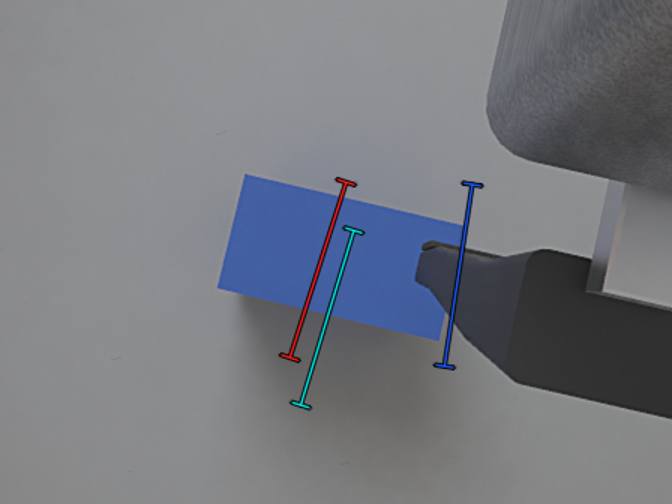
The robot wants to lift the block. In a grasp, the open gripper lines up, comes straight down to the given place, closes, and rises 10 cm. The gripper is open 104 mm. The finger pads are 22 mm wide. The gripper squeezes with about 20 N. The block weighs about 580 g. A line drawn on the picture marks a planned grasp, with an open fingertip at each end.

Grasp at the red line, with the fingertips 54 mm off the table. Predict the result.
It's held firmly, and lifts cleanly.
